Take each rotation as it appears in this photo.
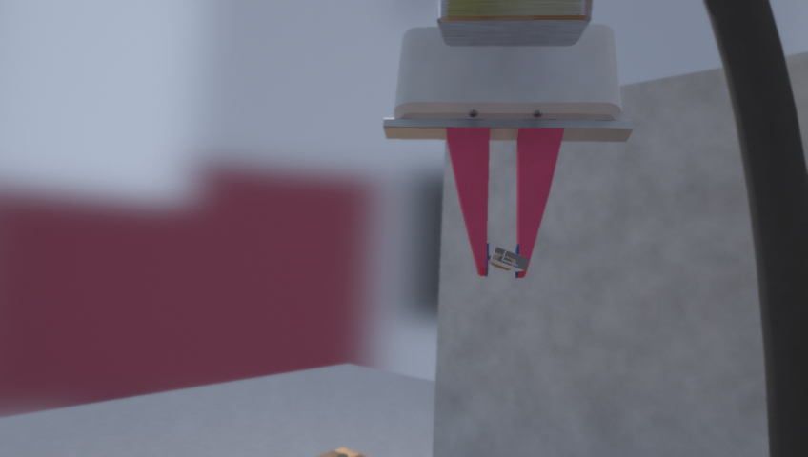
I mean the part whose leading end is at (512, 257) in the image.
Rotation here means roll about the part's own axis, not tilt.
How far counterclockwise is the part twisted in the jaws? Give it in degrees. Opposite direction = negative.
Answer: -18.6
